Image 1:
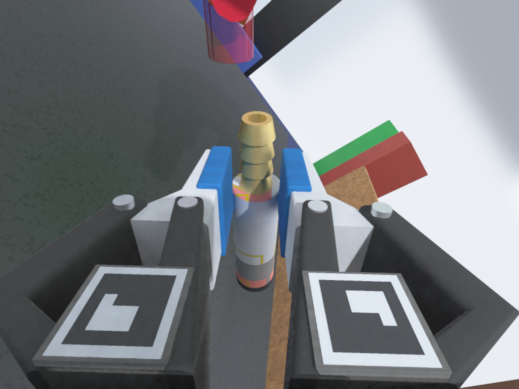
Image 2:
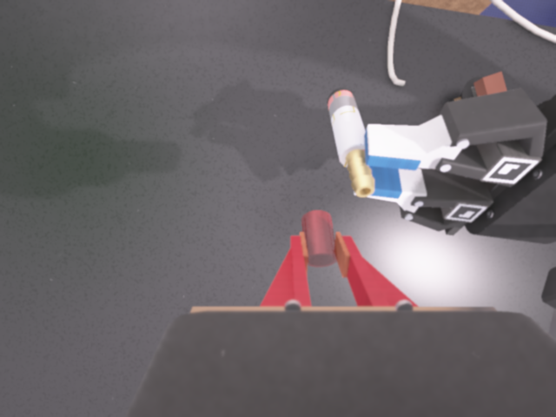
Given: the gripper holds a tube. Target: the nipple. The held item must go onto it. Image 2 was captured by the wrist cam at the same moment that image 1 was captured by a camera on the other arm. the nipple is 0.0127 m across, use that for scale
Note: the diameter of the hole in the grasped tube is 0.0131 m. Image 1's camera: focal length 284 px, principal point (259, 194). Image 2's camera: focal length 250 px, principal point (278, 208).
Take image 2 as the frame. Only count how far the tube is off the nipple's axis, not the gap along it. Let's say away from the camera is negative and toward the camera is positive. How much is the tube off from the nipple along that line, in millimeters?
-2.2 mm
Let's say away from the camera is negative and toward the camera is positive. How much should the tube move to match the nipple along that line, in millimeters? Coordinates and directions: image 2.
+2.2 mm
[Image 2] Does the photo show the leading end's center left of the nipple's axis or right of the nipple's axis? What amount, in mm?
28.6 mm left
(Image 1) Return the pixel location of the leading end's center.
(231, 56)
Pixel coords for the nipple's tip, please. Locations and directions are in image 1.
(257, 118)
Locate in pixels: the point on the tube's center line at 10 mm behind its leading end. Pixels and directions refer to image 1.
(229, 26)
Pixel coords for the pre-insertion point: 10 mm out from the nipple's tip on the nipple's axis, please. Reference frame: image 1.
(257, 87)
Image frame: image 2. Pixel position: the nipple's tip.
(365, 191)
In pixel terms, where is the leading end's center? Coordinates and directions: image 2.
(316, 218)
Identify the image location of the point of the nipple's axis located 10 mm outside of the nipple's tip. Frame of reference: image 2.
(368, 206)
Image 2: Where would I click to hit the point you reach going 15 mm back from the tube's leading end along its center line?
(318, 242)
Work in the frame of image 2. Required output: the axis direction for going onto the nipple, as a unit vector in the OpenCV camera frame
[0.00, -0.81, 0.59]
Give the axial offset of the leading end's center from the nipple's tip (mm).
10.6
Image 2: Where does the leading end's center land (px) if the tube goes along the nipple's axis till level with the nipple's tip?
(314, 203)
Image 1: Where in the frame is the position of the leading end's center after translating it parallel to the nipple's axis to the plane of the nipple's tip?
(232, 85)
